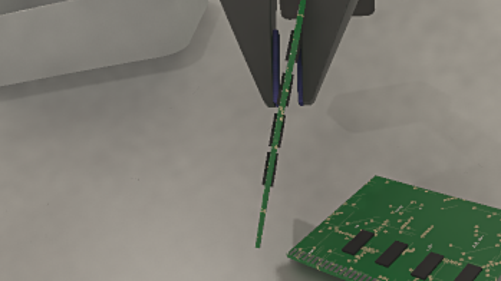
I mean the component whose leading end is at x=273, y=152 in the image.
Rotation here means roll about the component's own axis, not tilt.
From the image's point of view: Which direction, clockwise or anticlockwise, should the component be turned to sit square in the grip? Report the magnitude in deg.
anticlockwise, 15.6 deg

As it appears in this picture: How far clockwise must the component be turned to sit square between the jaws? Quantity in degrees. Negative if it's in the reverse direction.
-15.6

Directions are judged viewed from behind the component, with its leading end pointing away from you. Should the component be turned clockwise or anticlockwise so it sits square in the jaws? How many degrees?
clockwise, 15.6 deg

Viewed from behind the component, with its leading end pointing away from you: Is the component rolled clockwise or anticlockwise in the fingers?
anticlockwise
